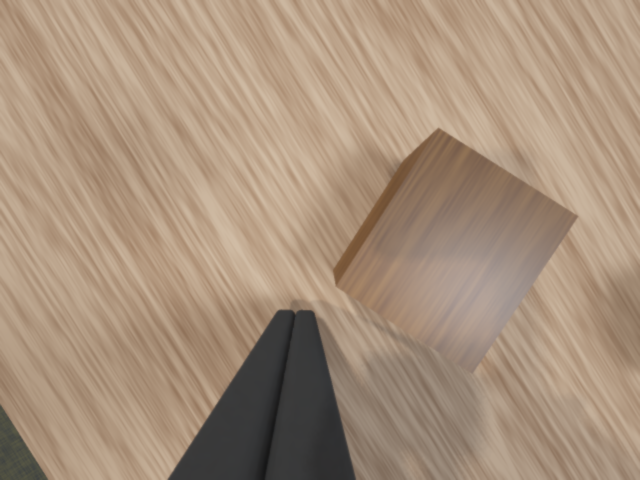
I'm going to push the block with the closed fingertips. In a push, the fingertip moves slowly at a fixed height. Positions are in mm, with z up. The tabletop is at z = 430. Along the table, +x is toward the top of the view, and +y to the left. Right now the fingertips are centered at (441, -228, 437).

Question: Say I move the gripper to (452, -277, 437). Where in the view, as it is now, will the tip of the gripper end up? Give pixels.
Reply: (437, 295)

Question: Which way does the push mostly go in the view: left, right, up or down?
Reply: right

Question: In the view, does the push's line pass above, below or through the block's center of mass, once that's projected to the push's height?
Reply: Below it

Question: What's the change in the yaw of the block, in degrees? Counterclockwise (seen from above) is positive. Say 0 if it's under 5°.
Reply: 30
